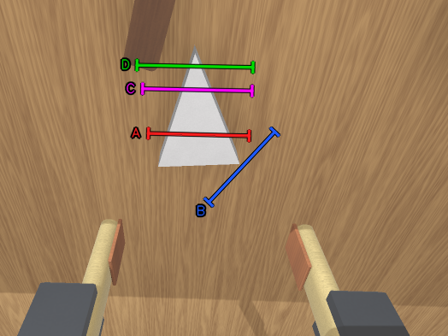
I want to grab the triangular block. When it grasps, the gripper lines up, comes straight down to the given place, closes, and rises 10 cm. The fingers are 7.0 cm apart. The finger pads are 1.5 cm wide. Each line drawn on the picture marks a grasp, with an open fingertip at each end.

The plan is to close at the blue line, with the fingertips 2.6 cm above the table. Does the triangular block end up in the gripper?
No
